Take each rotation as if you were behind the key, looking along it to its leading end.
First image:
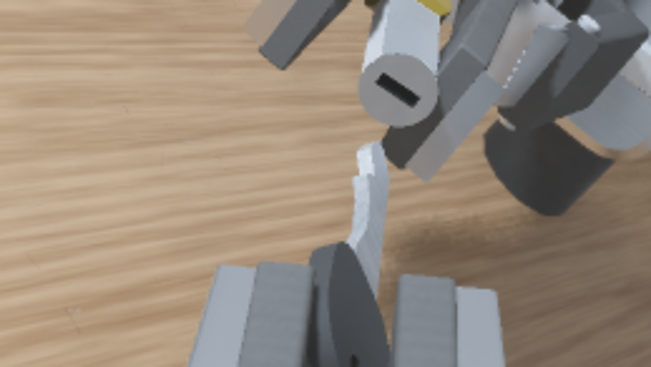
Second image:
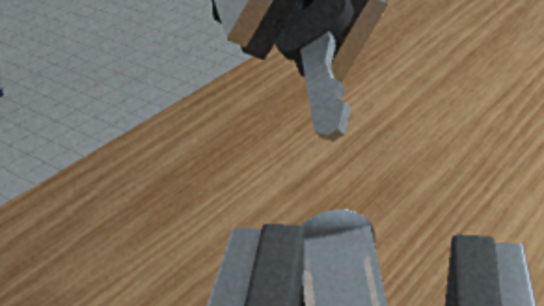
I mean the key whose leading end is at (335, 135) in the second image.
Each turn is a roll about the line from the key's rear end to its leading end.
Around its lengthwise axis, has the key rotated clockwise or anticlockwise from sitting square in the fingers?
anticlockwise
